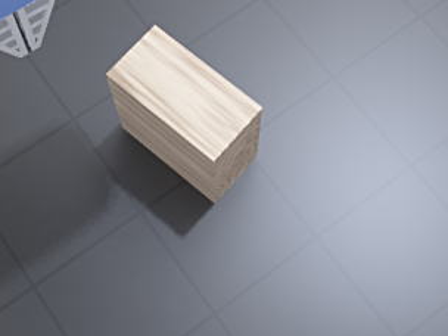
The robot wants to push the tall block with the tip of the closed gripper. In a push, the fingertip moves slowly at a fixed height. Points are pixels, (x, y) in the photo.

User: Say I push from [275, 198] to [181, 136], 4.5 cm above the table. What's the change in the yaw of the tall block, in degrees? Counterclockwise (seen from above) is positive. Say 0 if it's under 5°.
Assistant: -22
